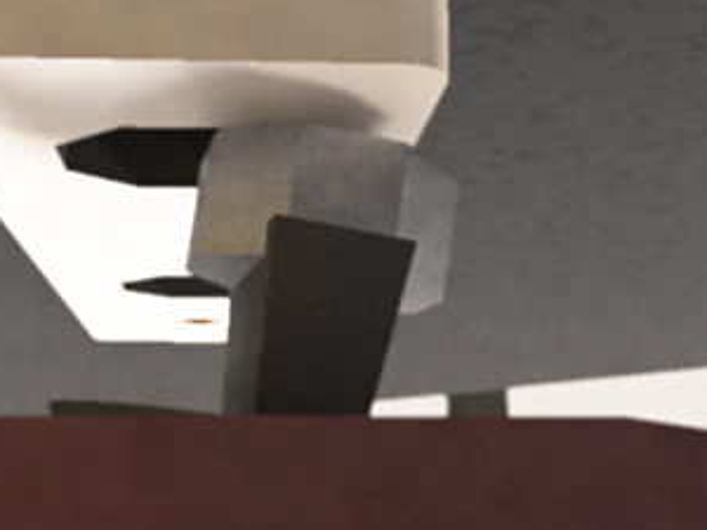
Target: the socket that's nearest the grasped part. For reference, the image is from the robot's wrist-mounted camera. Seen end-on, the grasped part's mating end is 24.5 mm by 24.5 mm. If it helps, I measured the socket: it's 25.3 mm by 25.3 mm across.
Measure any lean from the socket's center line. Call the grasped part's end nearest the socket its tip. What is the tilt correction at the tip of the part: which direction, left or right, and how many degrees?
Left, 9°

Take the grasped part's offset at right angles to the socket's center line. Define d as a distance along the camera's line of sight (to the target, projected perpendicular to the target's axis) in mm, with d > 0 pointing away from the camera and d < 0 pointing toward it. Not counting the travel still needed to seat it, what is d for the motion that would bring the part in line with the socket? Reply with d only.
10

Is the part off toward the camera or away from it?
toward

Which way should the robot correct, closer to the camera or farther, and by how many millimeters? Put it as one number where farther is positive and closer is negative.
+10 mm

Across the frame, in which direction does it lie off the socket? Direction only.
right
